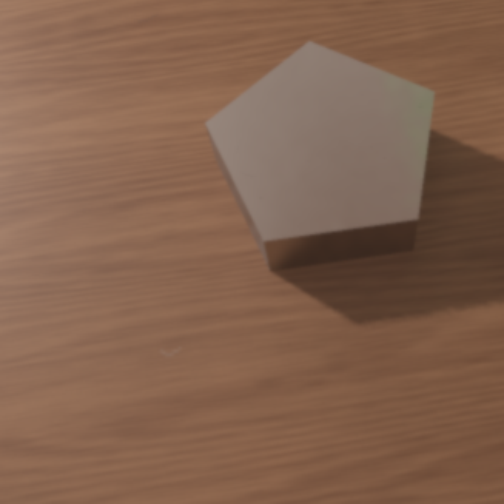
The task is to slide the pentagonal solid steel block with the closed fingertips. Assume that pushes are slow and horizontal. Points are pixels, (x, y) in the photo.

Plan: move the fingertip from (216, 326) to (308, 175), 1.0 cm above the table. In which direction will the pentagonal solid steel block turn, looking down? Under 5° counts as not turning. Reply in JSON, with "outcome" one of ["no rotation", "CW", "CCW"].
{"outcome": "no rotation"}
